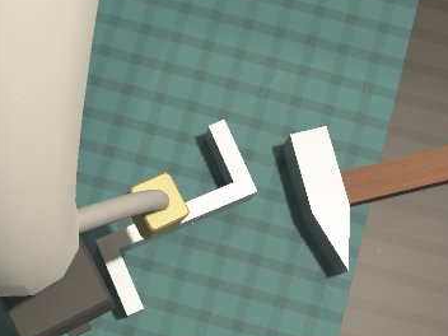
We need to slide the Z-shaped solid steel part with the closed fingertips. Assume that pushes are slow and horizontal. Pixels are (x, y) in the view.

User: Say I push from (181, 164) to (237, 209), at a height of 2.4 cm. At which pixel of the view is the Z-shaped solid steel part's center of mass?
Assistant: (175, 219)

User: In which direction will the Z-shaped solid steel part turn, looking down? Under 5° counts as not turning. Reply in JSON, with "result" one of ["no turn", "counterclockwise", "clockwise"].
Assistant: {"result": "clockwise"}
